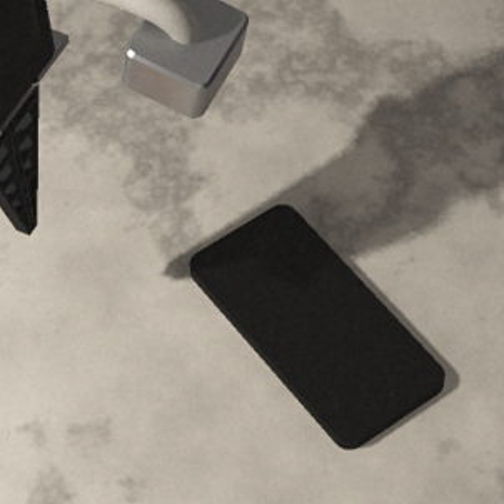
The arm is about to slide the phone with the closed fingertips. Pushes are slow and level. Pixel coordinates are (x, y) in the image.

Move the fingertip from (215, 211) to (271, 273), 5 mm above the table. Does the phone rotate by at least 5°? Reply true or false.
false
